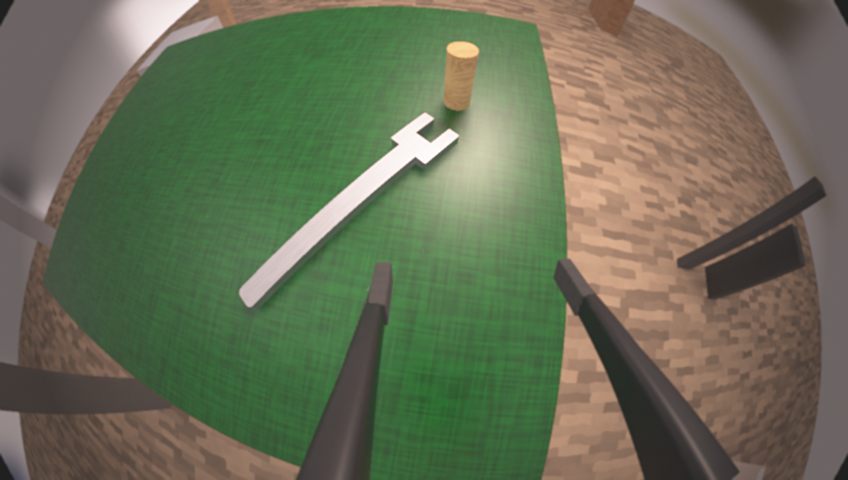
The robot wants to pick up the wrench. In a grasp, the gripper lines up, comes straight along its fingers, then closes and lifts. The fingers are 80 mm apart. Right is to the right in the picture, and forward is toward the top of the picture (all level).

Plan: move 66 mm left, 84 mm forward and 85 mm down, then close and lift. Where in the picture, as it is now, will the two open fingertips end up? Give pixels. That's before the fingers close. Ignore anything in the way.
(330, 201) and (422, 199)

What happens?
A finger hits the wrench on the way in.

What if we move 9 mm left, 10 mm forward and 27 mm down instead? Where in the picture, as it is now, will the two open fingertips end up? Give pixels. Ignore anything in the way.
(381, 267) and (520, 264)

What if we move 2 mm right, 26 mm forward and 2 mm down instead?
(398, 224) and (549, 223)

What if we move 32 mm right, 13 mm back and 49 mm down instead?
(452, 312) and (569, 305)

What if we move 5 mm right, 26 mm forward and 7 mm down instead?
(405, 228) and (551, 227)

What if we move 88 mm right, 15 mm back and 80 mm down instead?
(522, 316) and (609, 308)

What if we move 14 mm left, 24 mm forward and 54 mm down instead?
(381, 257) and (499, 255)

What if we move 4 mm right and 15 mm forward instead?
(401, 242) and (557, 240)
